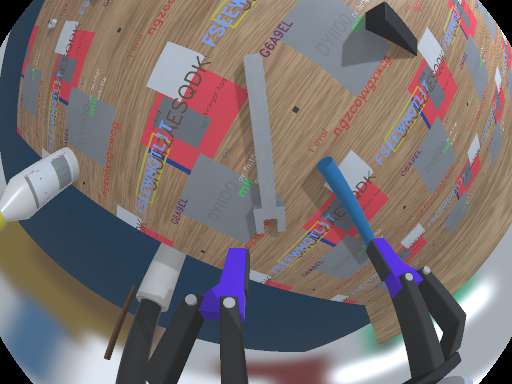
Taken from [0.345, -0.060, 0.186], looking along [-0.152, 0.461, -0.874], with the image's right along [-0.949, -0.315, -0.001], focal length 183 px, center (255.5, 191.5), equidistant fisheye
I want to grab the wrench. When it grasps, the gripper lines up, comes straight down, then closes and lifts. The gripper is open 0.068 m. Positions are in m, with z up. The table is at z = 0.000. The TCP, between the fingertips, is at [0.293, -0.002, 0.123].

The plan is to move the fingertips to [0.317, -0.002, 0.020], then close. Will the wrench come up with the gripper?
No.
